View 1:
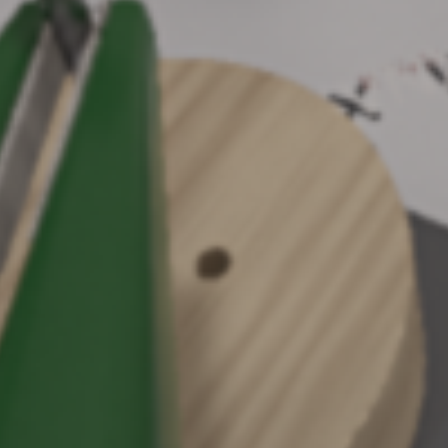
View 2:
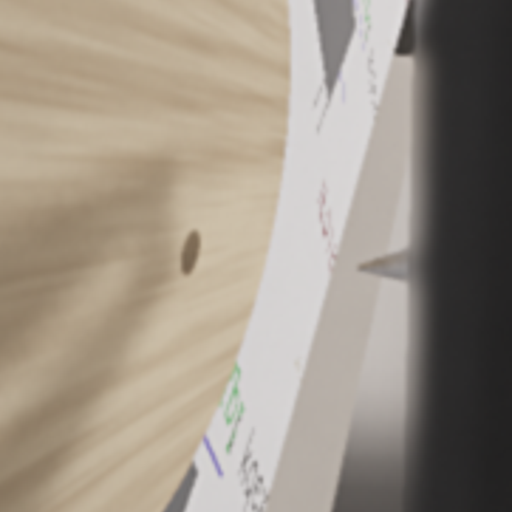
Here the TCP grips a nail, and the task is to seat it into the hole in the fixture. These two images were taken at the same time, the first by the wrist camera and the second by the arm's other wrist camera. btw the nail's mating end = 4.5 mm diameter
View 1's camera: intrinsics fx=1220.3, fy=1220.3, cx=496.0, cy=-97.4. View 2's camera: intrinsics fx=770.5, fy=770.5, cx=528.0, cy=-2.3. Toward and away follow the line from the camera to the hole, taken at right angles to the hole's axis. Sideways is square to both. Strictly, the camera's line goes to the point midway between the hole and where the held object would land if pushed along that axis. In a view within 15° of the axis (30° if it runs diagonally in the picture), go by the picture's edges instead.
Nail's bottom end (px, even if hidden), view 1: (148, 212)
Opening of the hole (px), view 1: (212, 263)
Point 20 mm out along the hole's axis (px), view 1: (184, 179)
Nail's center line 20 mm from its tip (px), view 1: (102, 98)
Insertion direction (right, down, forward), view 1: [0.02, 0.74, 0.67]
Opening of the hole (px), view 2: (190, 252)
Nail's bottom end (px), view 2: (358, 268)
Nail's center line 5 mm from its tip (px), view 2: (404, 265)
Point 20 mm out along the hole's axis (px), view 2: (360, 263)
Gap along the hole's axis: 21.0 mm
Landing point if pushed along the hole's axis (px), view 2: (166, 255)
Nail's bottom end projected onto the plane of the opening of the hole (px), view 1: (182, 301)
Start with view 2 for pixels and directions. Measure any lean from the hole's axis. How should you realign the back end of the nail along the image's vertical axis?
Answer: Tilt it down
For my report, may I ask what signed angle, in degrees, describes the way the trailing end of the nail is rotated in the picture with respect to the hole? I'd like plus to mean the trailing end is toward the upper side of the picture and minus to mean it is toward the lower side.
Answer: +7°
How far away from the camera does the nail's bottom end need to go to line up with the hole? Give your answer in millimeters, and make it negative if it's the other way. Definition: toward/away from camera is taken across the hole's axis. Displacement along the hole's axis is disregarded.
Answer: +6.4
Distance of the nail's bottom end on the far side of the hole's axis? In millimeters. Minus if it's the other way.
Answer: -6.4
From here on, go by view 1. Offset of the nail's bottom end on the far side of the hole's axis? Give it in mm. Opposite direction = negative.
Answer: -3.6
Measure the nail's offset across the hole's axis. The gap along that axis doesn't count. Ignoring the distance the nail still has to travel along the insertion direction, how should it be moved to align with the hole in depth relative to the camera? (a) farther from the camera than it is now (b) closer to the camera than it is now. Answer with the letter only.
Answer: a
